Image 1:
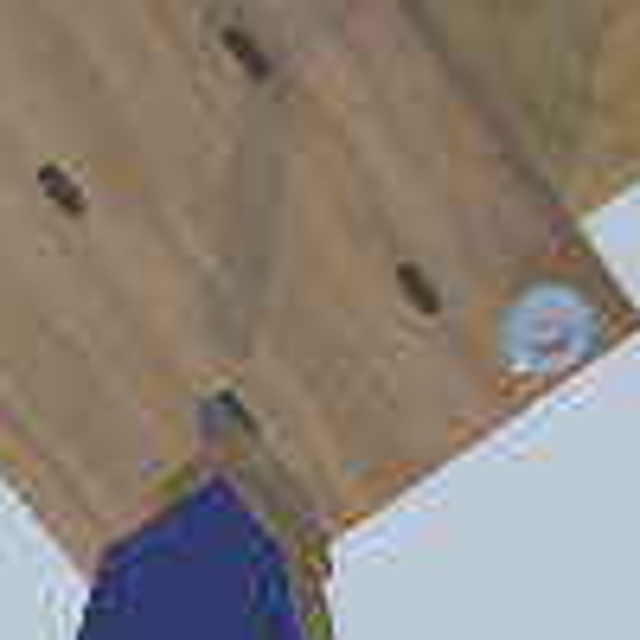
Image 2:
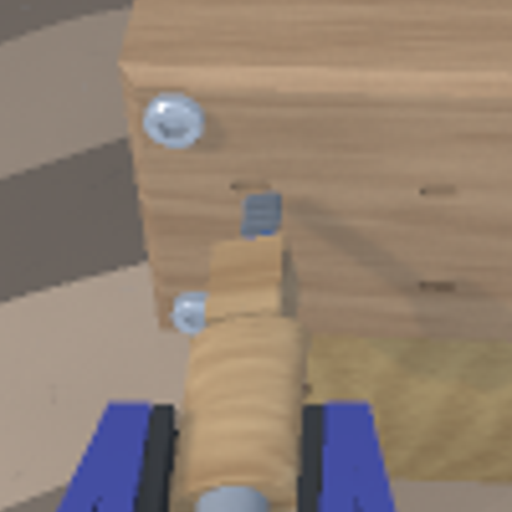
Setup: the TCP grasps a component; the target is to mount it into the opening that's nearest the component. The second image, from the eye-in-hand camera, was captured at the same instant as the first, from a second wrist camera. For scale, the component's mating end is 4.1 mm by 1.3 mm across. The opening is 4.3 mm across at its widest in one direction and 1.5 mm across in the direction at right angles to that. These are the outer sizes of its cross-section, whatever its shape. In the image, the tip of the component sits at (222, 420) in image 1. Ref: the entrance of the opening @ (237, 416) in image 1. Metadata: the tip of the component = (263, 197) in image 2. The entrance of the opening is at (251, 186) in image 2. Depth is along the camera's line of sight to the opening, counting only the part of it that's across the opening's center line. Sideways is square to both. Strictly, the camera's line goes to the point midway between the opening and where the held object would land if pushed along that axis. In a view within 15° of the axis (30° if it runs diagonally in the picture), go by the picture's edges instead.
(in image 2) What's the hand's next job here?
Swing the component's back end 5° away from the viewer, pivoting on its tip. Turn it 11° clockwise, as seen from its back end. Shift the component 1 mm to the left and 1 mm away from the viewer. Then slide it straight in.
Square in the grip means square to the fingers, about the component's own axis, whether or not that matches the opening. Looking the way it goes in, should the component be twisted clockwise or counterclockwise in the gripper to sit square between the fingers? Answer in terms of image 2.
It should be twisted clockwise in the gripper.
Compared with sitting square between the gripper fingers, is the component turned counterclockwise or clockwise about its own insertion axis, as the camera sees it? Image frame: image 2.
Counterclockwise
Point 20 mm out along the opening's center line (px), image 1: (296, 551)
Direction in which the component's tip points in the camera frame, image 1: [0.00, -0.49, 0.87]
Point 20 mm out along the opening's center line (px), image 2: (229, 325)
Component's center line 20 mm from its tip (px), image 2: (250, 327)
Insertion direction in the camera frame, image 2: [0.05, -0.71, 0.70]
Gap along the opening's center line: 2 mm
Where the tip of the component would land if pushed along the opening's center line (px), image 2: (265, 182)
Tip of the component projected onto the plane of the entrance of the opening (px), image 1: (215, 406)
